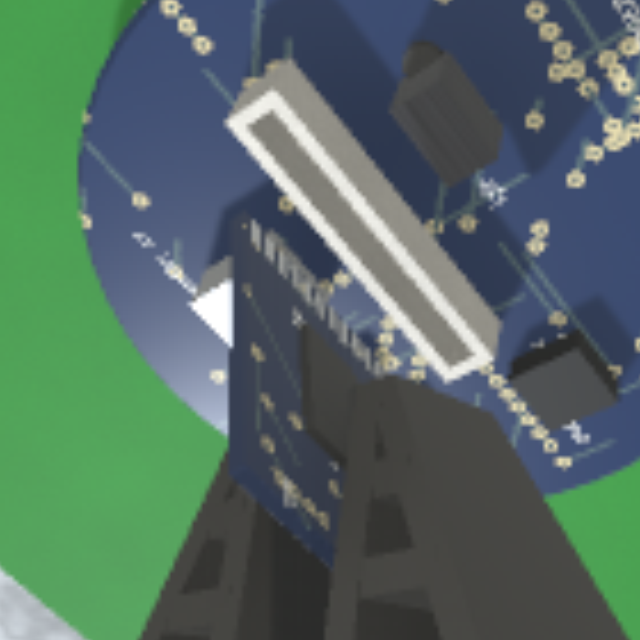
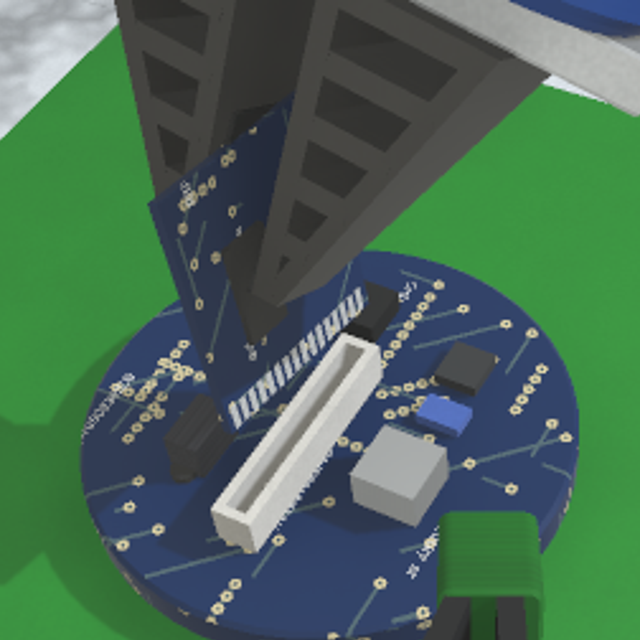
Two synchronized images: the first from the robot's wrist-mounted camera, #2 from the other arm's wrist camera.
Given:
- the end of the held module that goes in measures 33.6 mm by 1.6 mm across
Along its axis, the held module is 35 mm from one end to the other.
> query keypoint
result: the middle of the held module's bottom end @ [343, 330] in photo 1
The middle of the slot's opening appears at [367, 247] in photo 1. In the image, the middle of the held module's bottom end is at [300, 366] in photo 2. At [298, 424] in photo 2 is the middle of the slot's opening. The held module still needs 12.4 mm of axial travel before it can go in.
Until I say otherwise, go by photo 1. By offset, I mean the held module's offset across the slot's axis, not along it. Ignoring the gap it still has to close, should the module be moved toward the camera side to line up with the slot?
Yes

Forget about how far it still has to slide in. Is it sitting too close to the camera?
No

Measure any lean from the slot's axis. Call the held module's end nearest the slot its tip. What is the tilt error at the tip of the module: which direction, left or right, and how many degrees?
Left, 13°

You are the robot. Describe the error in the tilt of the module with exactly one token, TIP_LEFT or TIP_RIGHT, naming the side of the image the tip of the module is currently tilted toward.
TIP_LEFT

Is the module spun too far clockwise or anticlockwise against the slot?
clockwise

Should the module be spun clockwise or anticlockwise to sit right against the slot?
anticlockwise

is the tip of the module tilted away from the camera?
yes
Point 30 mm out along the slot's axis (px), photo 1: [308, 431]
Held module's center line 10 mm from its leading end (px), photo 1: [349, 393]
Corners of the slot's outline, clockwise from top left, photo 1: [246, 126], [272, 109], [475, 355], [449, 368]
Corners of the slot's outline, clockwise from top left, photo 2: [346, 342], [365, 349], [245, 513], [225, 505]
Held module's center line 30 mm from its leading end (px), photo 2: [247, 175]
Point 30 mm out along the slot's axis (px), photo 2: [268, 279]
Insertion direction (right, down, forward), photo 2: [0.04, 0.54, 0.84]
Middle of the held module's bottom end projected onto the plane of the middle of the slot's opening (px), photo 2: [310, 421]
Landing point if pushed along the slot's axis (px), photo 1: [364, 262]

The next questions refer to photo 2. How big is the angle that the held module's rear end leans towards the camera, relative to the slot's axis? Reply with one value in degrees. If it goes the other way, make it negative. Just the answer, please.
-14

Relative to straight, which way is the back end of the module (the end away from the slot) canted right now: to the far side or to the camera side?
Far side
